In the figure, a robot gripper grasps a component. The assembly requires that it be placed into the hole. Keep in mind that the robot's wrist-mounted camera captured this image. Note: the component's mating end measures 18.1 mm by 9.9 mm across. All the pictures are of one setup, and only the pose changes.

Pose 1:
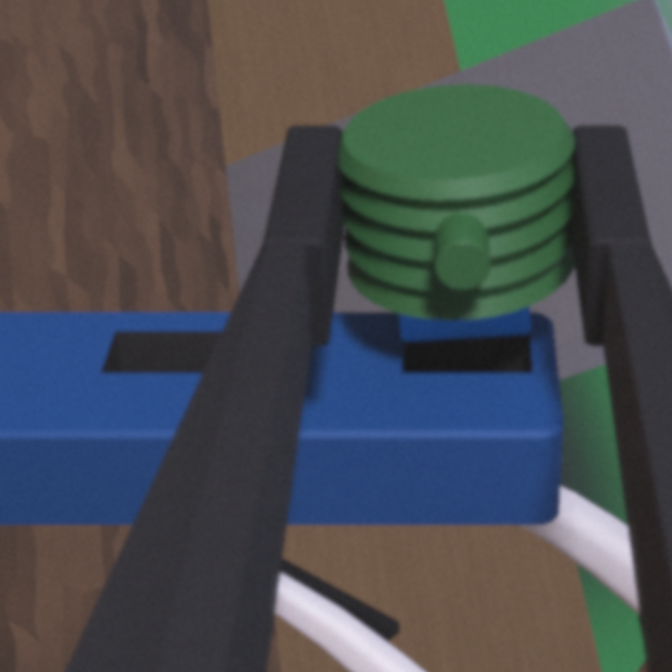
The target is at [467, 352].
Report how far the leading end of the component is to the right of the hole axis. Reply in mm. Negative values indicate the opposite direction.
-0.4
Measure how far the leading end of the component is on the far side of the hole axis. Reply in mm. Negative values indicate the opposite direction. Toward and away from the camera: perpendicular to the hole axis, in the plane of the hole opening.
2.7
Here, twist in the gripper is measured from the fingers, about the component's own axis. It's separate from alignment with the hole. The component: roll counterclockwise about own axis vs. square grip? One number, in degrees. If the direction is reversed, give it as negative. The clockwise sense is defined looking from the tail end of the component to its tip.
2

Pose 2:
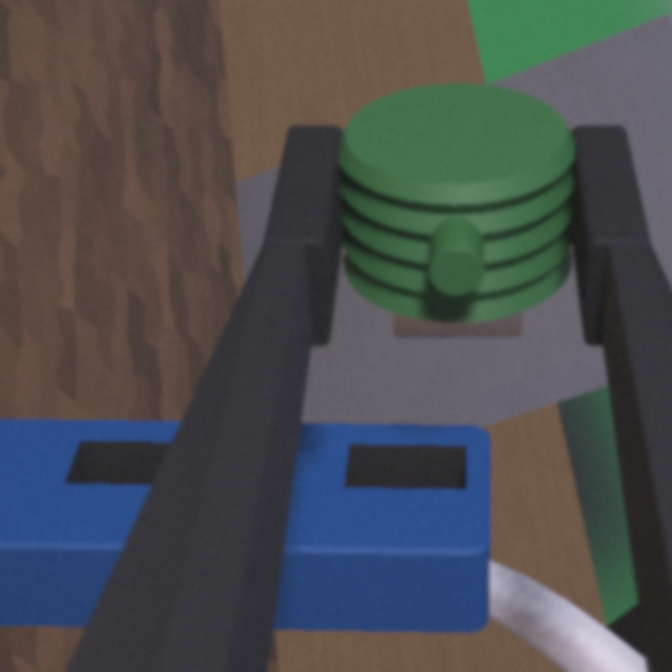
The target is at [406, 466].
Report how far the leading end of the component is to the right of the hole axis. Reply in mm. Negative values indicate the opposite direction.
7.9
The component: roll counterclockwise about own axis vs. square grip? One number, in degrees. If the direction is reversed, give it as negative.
0

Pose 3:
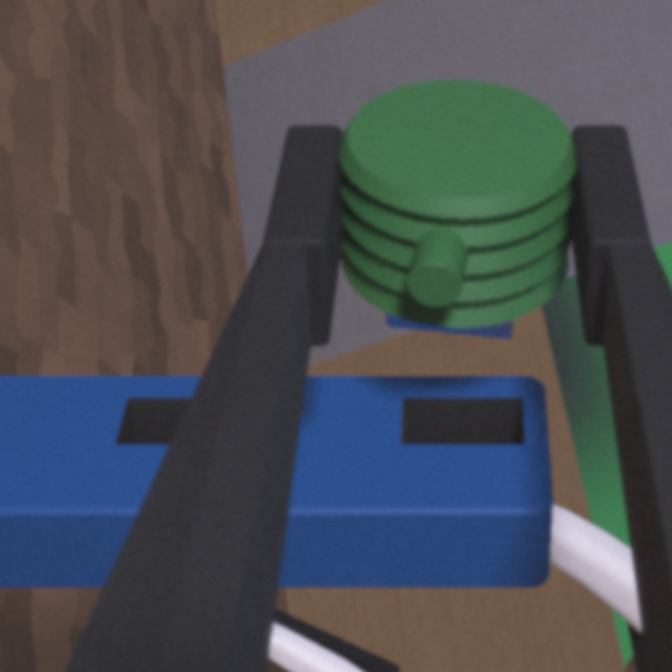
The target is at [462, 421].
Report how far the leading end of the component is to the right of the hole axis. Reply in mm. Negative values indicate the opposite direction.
-1.4
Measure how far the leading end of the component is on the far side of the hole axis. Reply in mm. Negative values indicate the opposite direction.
2.9
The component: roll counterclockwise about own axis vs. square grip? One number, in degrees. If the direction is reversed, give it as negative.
-7

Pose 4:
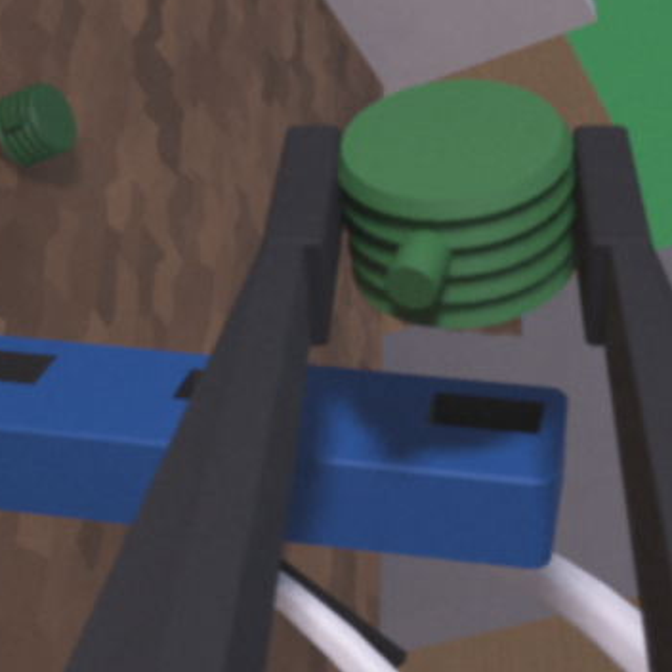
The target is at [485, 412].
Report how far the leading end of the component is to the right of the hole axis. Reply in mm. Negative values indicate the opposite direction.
-2.8
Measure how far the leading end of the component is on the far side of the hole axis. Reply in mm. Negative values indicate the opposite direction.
-16.7
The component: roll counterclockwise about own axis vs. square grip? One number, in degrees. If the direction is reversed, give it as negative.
-15

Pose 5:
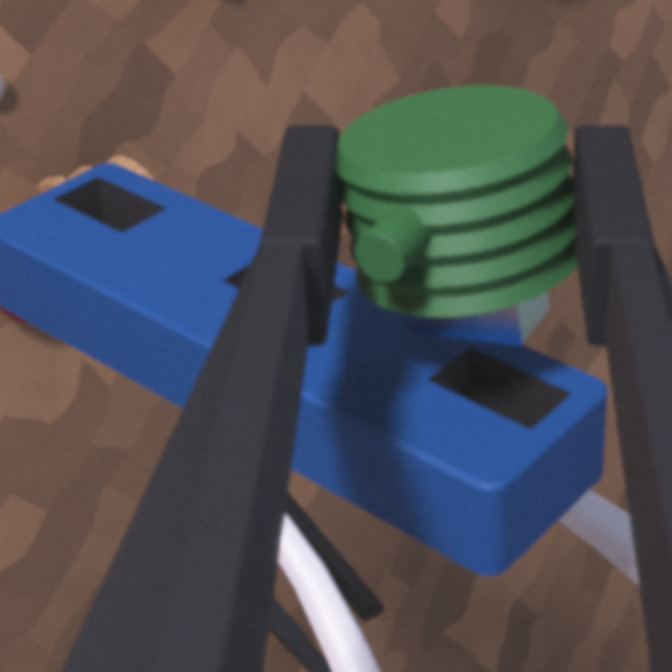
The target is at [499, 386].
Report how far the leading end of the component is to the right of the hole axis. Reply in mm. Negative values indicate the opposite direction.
-2.9
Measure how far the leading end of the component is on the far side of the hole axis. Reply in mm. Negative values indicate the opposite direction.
4.1
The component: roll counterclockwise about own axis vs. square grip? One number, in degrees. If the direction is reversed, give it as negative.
-26
